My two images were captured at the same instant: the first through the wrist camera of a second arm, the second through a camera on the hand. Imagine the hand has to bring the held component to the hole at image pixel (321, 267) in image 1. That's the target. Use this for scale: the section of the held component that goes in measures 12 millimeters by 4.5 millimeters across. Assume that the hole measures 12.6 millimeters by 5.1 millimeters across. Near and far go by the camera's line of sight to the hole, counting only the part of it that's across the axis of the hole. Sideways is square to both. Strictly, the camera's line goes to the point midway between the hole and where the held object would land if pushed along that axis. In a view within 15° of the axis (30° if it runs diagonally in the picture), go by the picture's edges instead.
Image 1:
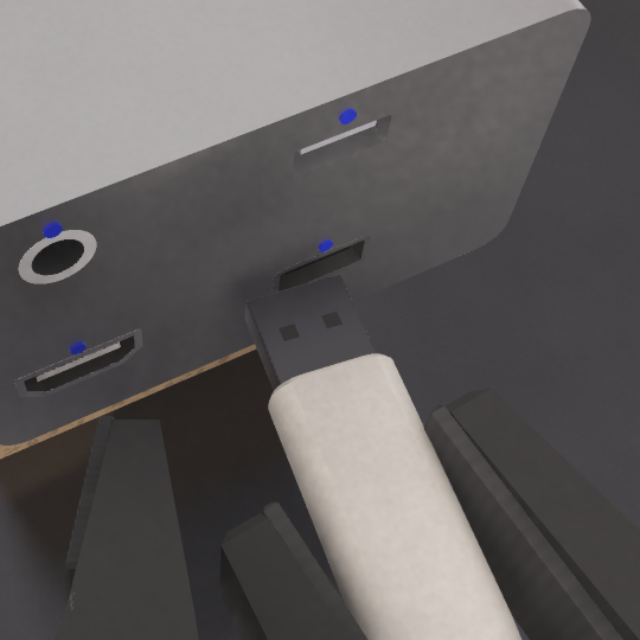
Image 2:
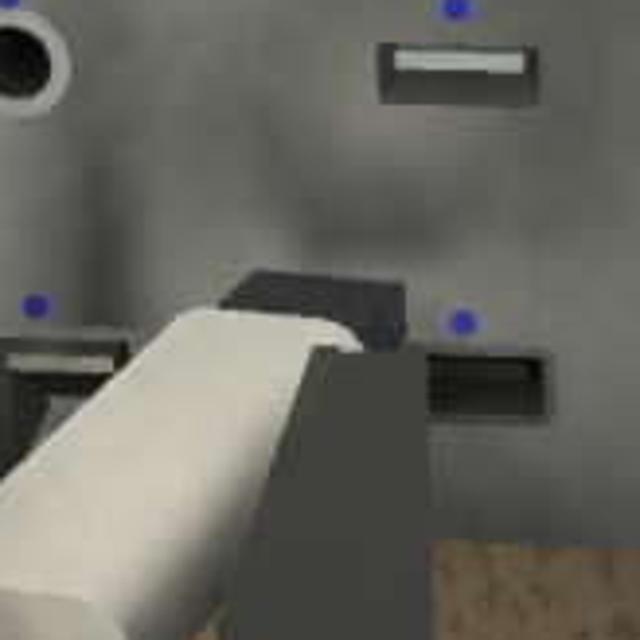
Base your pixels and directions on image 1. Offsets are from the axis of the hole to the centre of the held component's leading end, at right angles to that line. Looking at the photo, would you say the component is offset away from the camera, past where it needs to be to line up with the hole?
No
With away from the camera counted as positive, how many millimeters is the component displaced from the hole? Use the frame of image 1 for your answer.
-12.0 mm
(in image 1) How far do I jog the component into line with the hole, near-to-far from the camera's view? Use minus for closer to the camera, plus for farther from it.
+12.0 mm
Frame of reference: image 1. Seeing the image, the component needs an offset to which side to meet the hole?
The right
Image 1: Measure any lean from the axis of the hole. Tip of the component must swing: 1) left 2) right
1
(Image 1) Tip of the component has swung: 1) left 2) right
2
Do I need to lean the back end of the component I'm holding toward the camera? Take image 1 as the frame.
No.
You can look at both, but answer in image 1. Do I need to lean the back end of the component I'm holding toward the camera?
No.
